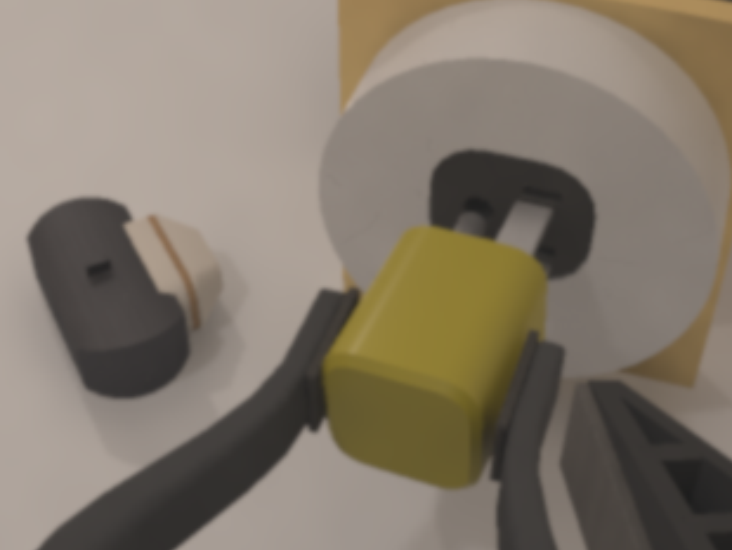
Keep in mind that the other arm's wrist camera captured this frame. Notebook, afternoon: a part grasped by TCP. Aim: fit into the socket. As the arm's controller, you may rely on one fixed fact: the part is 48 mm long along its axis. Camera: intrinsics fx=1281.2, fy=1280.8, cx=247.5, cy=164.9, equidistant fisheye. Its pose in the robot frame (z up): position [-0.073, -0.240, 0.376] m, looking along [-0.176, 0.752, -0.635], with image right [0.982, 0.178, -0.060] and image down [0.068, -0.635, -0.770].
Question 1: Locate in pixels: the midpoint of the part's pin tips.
[506, 228]
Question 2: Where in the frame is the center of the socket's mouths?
[510, 217]
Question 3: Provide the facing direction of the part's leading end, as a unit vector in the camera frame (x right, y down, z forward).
[0.47, -0.59, 0.66]
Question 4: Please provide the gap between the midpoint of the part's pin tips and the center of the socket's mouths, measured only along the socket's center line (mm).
3.0 mm
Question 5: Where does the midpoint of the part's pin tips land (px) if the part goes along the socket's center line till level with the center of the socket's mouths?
[510, 217]
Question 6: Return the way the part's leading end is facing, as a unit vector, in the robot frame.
[0.30, 0.95, 0.01]
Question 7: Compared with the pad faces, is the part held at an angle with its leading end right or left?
Right
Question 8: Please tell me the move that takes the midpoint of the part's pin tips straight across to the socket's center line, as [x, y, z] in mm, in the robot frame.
[0.0, 0.0, 0.0]
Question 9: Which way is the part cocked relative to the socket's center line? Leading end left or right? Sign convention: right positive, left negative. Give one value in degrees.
5
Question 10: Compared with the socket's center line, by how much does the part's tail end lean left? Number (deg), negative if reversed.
5
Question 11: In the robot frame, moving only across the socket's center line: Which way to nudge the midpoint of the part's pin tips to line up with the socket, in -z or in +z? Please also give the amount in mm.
0.0 mm
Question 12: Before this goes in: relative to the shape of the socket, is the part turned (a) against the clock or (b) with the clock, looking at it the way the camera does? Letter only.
a
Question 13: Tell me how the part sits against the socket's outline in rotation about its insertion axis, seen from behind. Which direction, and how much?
Counterclockwise, 4 degrees
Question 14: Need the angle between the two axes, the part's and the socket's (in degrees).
5°
